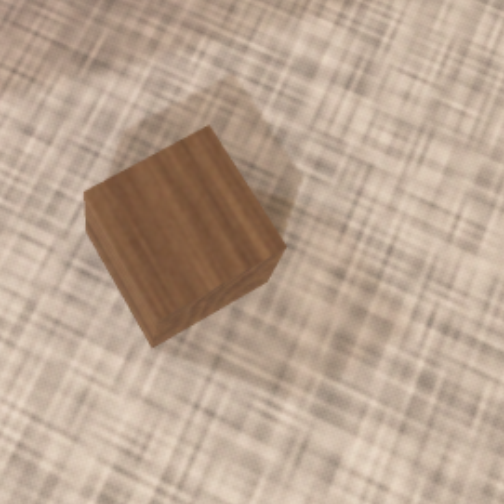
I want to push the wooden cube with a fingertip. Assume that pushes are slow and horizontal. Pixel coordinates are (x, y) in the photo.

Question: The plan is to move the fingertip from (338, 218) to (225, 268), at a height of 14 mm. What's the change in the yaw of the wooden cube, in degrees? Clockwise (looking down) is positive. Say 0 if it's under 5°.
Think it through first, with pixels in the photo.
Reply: In the photo, it goes mostly left.
The center of mass is at (180, 239).
The push's line passes below the center of mass.
Pushing left, below the center of mass, turns it clockwise.
Answer: 18
